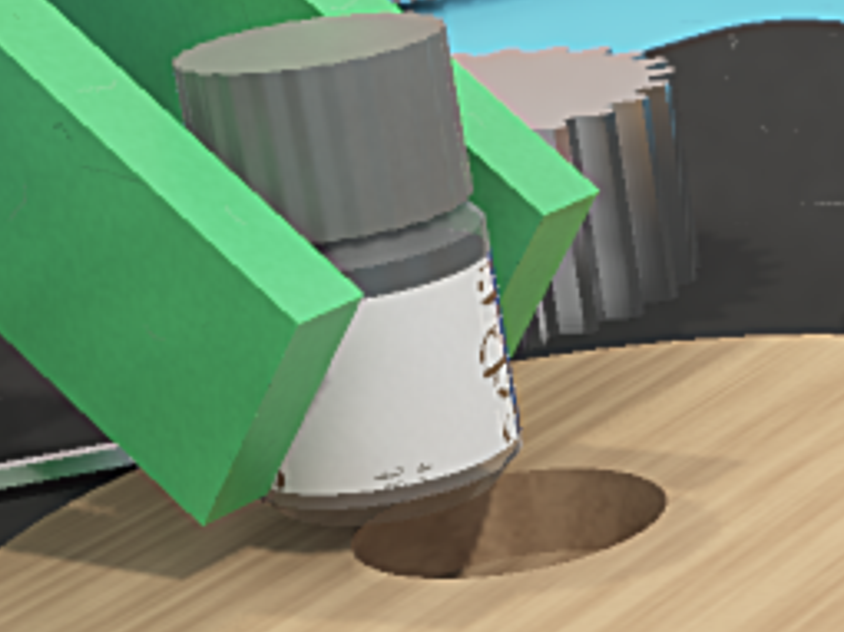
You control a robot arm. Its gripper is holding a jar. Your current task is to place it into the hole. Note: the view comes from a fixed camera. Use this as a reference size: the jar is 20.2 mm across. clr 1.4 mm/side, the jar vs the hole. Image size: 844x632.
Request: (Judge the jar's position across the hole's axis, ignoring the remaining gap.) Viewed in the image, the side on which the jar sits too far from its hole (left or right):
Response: Left
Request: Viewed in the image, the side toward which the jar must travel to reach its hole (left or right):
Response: Right
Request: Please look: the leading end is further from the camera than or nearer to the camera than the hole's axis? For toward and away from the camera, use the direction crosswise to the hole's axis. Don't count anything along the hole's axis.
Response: further
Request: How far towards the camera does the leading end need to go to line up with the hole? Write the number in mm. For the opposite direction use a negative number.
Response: 6.7
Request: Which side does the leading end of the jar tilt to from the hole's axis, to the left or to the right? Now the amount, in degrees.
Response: 0°
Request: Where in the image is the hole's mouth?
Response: (509, 521)
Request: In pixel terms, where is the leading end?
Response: (390, 488)
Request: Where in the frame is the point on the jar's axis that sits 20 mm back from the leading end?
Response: (342, 224)
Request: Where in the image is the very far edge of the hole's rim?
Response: (499, 474)
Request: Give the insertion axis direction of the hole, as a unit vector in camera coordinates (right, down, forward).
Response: [0.11, 0.92, 0.37]
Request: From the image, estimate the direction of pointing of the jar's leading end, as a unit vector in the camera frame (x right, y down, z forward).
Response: [0.11, 0.92, 0.37]
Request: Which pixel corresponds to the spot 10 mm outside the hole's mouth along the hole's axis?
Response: (487, 389)
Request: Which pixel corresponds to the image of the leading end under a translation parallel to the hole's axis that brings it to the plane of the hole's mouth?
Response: (395, 511)
